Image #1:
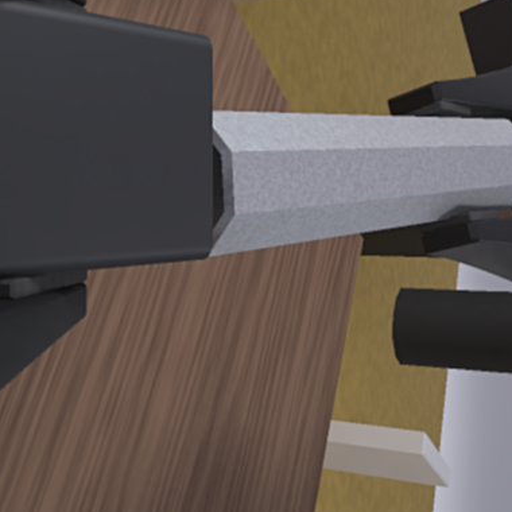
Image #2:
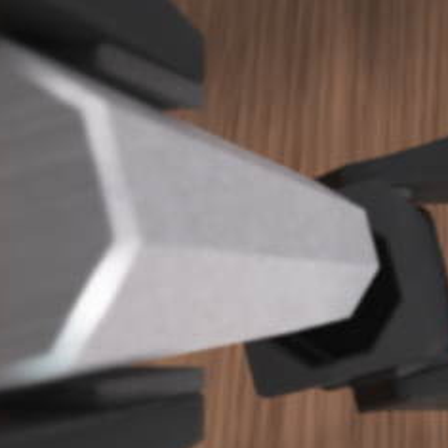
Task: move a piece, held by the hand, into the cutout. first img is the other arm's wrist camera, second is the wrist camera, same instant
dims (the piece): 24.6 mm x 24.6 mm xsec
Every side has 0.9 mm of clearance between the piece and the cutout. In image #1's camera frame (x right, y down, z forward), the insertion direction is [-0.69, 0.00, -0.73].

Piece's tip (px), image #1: (178,184)
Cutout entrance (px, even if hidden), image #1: (142,150)
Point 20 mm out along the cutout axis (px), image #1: (230,154)
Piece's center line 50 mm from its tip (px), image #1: (355,173)
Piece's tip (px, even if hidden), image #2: (305,256)
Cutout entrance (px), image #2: (322,288)
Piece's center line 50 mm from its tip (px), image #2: (222,246)
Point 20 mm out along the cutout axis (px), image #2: (295,283)
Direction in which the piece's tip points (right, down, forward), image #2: [0.07, -0.01, 1.00]
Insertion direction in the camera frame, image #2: [0.09, 0.04, 1.00]
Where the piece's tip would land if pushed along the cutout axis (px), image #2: (315,259)
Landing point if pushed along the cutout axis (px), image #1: (143,184)

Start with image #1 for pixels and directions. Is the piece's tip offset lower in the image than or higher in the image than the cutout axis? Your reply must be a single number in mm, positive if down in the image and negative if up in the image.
5.5

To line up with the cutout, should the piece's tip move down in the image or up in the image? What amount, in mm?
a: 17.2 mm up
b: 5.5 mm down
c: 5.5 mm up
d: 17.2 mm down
c

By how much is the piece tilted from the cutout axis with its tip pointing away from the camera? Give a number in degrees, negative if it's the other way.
0

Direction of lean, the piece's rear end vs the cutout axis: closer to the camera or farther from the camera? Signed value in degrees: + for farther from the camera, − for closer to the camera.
0

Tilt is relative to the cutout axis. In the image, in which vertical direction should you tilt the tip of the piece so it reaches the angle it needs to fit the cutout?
Up

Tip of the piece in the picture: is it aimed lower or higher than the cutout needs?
lower

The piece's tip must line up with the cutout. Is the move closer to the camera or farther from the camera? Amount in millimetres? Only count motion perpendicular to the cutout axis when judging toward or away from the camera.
Farther, 0.4 mm

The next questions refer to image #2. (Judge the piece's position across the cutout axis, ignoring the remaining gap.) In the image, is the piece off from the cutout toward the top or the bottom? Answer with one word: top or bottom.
top

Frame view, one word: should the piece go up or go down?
down

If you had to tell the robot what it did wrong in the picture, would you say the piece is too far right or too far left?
I'd say it's too far left.

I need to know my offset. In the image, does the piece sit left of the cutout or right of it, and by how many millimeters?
Left of it, 1.3 mm
